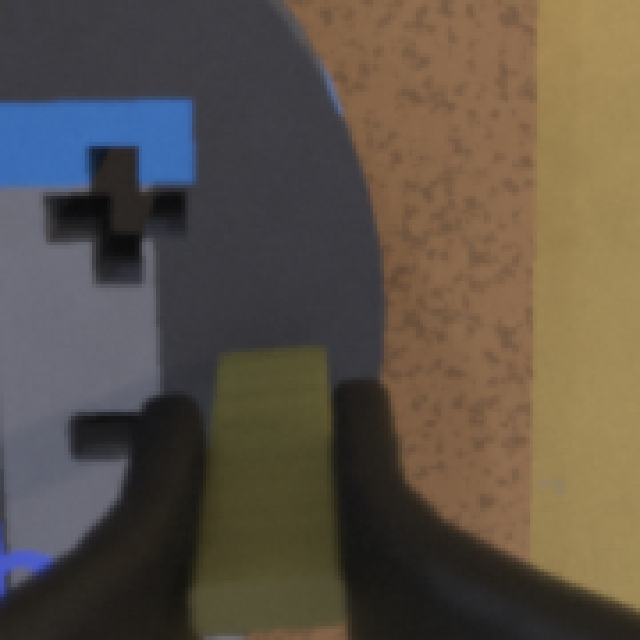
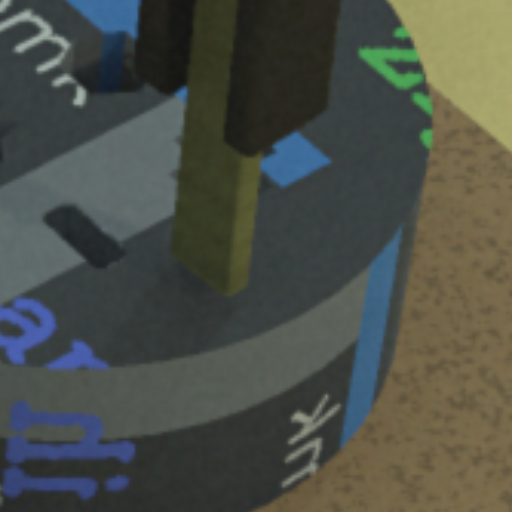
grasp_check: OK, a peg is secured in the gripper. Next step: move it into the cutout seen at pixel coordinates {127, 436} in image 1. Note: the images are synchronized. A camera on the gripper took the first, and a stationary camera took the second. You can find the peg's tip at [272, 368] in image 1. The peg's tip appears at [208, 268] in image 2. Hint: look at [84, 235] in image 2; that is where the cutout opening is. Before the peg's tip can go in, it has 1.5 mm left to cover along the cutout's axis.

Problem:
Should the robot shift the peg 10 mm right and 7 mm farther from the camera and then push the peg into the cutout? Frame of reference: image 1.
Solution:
No. That move goes the wrong way. Turn the peg 3 degrees clockwise, as seen from its rear end. Shift the peg 10 mm left and 7 mm farther from the camera. Then slide it straight in.
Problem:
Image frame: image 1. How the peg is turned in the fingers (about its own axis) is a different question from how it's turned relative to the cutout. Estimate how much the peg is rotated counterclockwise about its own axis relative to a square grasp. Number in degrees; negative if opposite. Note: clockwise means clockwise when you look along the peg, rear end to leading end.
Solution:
0
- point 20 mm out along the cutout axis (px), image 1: [106, 534]
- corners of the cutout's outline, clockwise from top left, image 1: [67, 414], [184, 411], [186, 458], [70, 461]
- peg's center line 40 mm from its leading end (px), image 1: [268, 588]
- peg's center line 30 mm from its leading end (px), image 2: [235, 23]
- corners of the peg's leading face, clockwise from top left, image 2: [167, 252], [190, 238], [249, 284], [226, 298]
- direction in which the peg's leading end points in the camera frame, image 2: [0.03, 0.67, 0.74]
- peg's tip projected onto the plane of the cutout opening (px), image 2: [206, 280]
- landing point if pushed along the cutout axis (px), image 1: [272, 362]
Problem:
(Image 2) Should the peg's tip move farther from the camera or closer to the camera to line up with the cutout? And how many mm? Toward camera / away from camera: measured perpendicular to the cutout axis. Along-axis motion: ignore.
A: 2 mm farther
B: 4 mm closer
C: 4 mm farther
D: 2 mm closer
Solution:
C
